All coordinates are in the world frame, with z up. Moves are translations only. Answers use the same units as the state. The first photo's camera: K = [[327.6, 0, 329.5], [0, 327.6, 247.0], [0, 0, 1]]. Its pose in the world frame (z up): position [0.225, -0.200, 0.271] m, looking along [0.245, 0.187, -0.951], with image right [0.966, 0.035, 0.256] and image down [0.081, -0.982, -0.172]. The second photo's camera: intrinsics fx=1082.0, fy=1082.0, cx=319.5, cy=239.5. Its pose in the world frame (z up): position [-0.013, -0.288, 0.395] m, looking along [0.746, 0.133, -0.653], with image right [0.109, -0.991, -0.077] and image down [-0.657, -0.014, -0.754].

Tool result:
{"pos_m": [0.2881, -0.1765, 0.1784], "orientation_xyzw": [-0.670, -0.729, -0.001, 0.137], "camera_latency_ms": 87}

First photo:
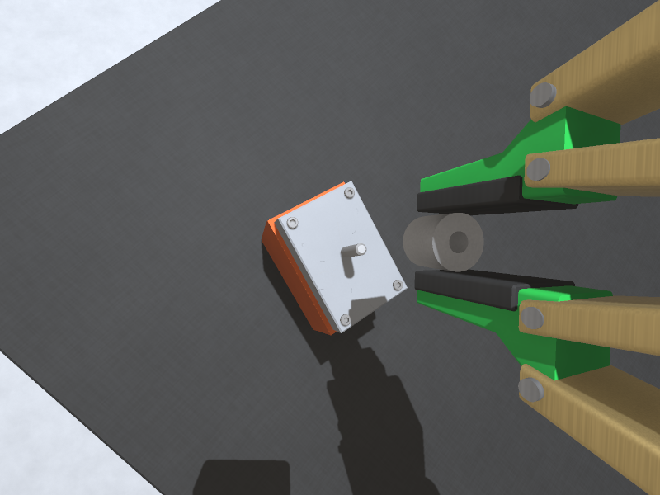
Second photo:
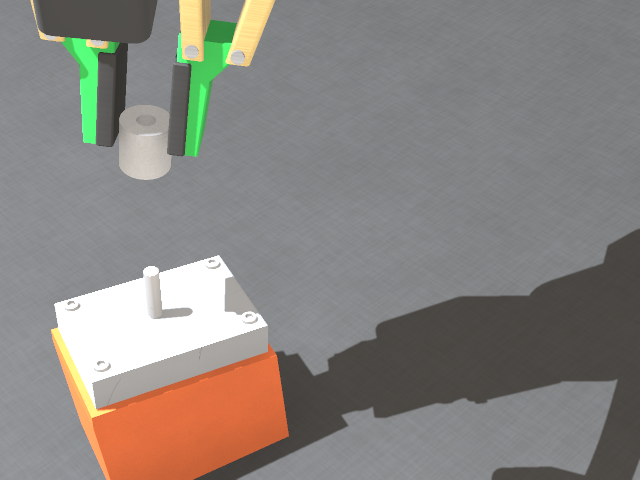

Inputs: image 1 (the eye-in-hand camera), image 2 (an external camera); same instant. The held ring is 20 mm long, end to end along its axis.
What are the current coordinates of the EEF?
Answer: [0.2881, -0.1765, 0.1784]

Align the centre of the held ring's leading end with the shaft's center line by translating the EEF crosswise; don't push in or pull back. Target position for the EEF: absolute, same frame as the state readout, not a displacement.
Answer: [0.2818, -0.1768, 0.1788]

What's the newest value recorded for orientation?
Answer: [-0.670, -0.729, -0.001, 0.137]
